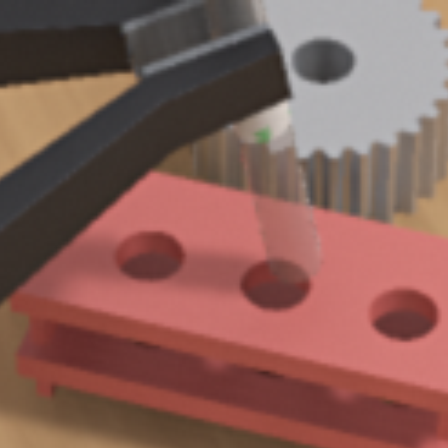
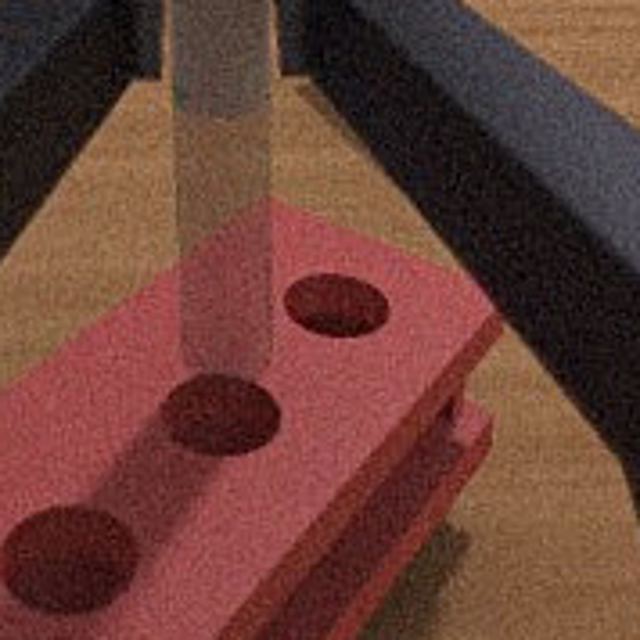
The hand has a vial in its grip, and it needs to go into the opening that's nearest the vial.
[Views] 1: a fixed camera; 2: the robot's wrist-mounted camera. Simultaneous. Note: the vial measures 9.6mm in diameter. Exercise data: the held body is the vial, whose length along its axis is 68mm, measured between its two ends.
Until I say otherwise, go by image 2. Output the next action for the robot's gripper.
Tilt the vial's upper end 3° right and 10° to the far side, pivoting on its lower end. Move the vial 4 mm to the near side. Then slide it straight in.
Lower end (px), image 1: (296, 265)
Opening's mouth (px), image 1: (275, 285)
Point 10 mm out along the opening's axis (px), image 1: (275, 245)
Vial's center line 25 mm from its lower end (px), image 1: (271, 162)
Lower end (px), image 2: (227, 356)
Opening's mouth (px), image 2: (221, 414)
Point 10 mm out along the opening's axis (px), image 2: (225, 330)
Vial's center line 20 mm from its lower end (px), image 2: (224, 206)
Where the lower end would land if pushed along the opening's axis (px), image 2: (225, 389)
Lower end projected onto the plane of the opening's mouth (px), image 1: (296, 282)
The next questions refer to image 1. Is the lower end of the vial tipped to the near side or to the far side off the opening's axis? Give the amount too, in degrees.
1° to the near side
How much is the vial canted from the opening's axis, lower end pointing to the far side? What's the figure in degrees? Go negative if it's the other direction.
-1
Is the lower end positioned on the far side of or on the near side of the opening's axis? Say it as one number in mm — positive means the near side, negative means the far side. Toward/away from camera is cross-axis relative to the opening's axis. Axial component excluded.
-1
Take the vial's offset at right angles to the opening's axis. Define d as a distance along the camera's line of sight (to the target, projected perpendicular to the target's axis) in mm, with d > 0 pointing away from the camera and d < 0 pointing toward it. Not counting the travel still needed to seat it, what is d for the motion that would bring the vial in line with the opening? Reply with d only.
-1
